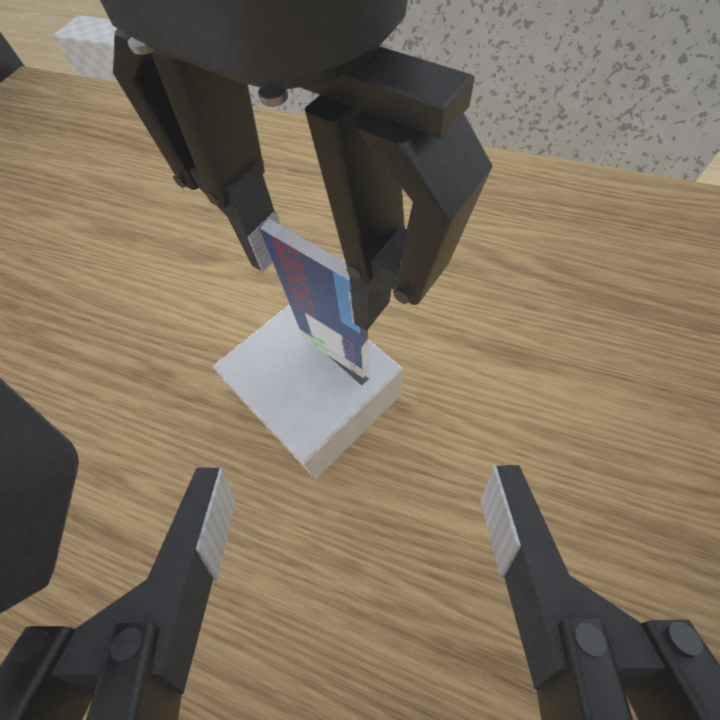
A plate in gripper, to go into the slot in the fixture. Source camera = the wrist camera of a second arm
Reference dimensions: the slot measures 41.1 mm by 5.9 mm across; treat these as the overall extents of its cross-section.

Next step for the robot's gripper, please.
Tilt the plate's top 6.7° further from the camera, pivoting on its tip. Roll it 10.2° clockwise, as seen from its top. Shift the plate 1.4 mm to the right and 1.1 mm nearer to the camera. Then push it straight in.
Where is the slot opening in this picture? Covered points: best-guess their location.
(339, 359)
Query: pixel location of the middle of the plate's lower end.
(335, 354)
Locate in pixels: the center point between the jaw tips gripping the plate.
(318, 283)
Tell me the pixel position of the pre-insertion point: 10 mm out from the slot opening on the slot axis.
(337, 350)
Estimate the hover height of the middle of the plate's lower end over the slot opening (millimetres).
3.8
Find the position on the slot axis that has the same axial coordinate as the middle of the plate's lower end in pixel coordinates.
(338, 355)
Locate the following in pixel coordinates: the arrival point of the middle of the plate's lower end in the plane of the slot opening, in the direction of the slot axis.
(336, 357)
